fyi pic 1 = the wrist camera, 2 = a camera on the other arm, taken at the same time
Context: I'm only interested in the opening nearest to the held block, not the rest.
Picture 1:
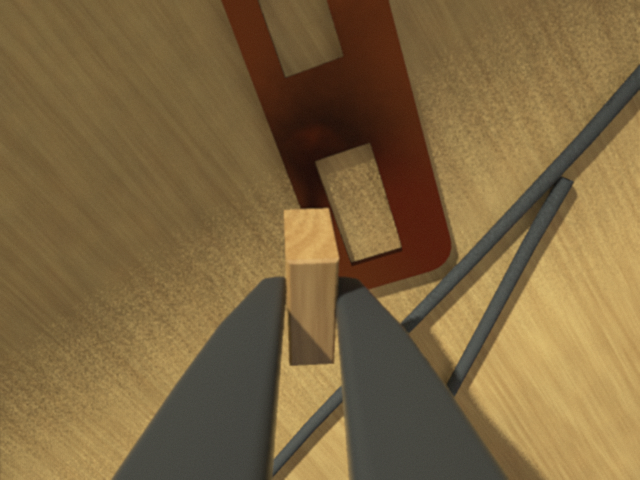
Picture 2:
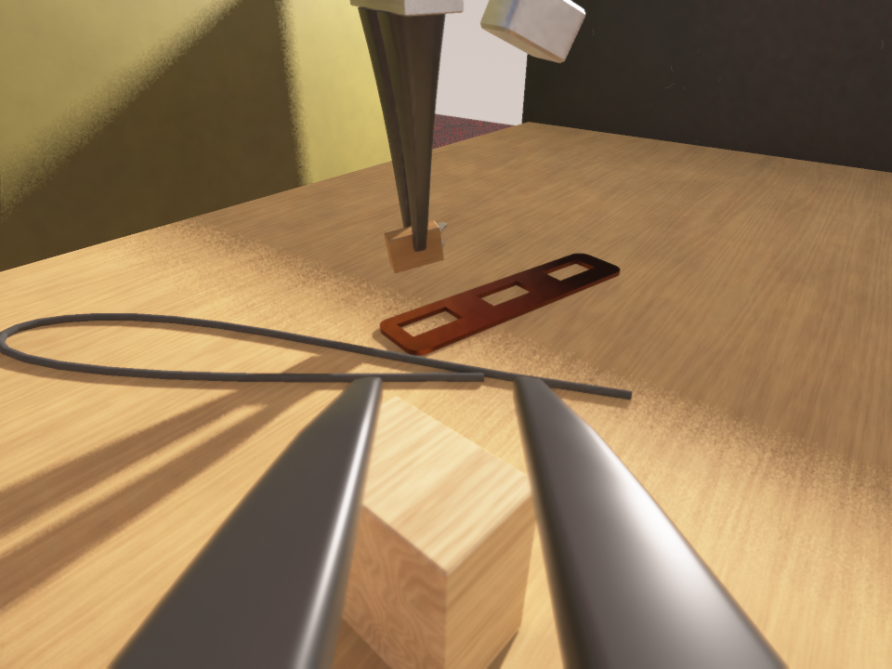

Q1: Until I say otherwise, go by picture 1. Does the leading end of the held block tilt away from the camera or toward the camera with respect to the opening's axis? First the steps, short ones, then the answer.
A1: If it were straight, the held block would be seen about 26° from end-on
It's seen about 35° from end-on
Its rear end leans 35 - 26 = 9° away from the camera, so its leading end points toward the camera
Answer: toward

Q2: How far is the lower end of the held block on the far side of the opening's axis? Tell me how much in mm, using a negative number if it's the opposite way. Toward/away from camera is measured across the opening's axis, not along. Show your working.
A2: Picture 1: leading end at [306, 260], opening at [360, 208]
Picture 2: leading end at [417, 263], opening at [430, 320]
Let g be the gap along the axis, d the offset away from picture 1's camera, and s the offset to the right in picture 1
s ≈ -15.1 mm
In picture 1 it looks 9.3 mm out along the axis: 0.34 g + 0.93 d + 0.15 s = 9.3
In picture 2 it looks 32.0 mm out along the axis: 0.87 g - 0.19 d - 0.46 s = 32.0
Solving: g = 29.2 mm, d = 1.8 mm
Answer: 1.8

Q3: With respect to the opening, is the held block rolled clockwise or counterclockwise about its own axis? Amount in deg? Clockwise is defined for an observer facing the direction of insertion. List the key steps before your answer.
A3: Across its leading end, its midline runs from [287, 260] to [324, 259]
Matched to the opening, that would run from [288, 265] to [323, 254]
So it's rolled about 19° clockwise
Answer: clockwise, 19°

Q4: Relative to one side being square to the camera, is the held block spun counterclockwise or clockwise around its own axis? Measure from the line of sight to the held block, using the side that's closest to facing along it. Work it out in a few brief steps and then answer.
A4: Across its leading end, its midline runs from [287, 260] to [324, 259]
Square to the camera, that would run from [287, 262] to [324, 258]
So it's rolled about 5° clockwise
Answer: clockwise

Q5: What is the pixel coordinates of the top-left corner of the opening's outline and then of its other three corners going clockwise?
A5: [314, 161], [370, 142], [403, 251], [351, 266]

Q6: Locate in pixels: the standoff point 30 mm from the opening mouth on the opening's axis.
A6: [369, 251]

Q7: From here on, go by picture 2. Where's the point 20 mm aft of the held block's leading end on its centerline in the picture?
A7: [411, 230]

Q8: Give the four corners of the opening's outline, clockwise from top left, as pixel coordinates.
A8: [396, 324], [445, 306], [463, 317], [413, 336]

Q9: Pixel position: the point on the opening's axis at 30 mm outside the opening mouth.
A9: [430, 271]

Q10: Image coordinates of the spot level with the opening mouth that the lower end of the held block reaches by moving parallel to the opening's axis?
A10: [417, 309]

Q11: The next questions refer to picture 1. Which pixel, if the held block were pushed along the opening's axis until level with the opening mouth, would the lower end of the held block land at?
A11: [309, 216]
